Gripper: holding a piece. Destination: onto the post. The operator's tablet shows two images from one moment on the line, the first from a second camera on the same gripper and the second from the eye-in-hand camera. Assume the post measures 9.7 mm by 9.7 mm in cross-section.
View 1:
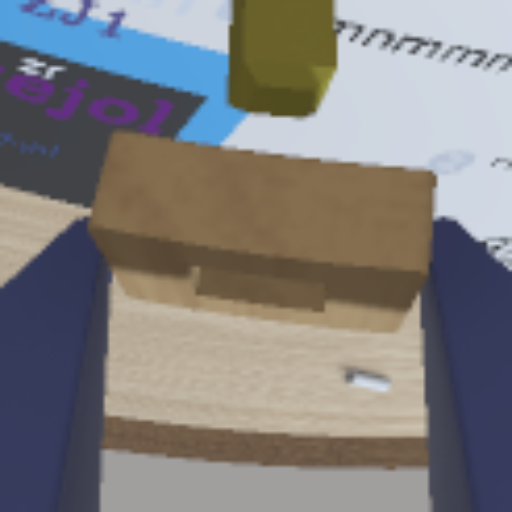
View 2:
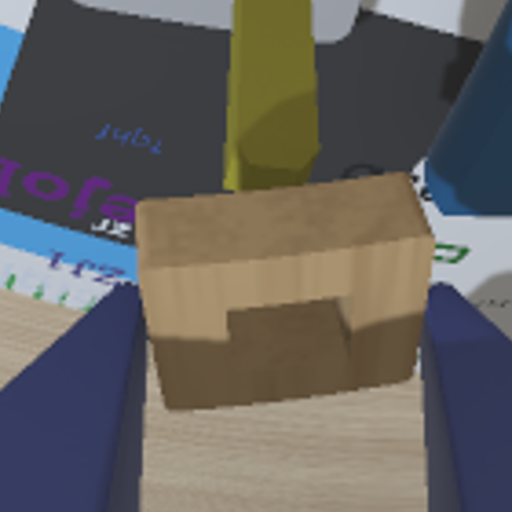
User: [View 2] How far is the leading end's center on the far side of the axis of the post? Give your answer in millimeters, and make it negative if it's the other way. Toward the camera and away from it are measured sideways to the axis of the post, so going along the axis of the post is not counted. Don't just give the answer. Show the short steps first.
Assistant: View 2: leading end at (276, 270), post at (270, 181)
View 1: leading end at (273, 201), post at (280, 102)
Let g be the gap along the axis, d the offset away from view 2's camera, and s the offset to the right in view 2
s ≈ 0.7 mm
In view 2 it looks 10.1 mm out along the axis: 0.8 g + 0.6 d = 10.1
In view 1 it looks 10.0 mm out along the axis: 0.86 g - 0.51 d - 0.01 s = 10.0
Solving: g = 12.1 mm, d = 0.7 mm
=> +0.7
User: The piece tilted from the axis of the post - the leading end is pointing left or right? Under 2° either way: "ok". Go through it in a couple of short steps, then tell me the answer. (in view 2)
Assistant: Leading end at (276, 270)
10 mm back along its center line: (291, 341)
If it were straight, that would be at (277, 348)
The difference has a component of 14.1 px right
At about 9.98 px/mm, that's 14.1 / 9.98 = 1.4 mm
Its rear end leans asin(1.4 / 10) = 8° that way, so its leading end points left
=> left
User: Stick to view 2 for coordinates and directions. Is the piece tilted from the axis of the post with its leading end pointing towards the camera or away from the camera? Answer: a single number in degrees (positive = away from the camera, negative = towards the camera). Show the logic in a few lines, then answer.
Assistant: Leading end at (276, 270)
10 mm back along its center line: (291, 341)
If it were straight, that would be at (277, 348)
The difference has a component of 5.1 px towards the camera
At about 4.04 px/mm, that's 5.1 / 4.04 = 1.3 mm
Its rear end leans asin(1.3 / 10) = 7° that way, so its leading end points away from the camera
=> +7
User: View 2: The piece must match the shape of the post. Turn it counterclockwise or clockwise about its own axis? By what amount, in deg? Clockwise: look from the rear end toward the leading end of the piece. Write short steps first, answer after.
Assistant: Across its leading end, its midline runs from (147, 281) to (402, 252)
Matched to the post, that would run from (147, 266) to (398, 267)
So it's rolled about 11° counterclockwise
=> clockwise, 11°
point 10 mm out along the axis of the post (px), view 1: (280, 186)
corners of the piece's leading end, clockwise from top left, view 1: (110, 126), (439, 168), (404, 253), (145, 219)
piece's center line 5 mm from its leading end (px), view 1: (265, 249)
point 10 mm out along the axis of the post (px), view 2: (270, 251)
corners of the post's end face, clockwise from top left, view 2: (249, 164), (300, 170), (290, 198), (241, 193)
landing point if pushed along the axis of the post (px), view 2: (276, 185)
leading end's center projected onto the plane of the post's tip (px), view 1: (273, 98)
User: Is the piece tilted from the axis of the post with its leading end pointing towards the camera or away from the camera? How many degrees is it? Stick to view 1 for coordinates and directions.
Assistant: towards, 7°
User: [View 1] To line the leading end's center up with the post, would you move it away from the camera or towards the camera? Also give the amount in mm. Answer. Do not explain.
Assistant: away, 0.7 mm
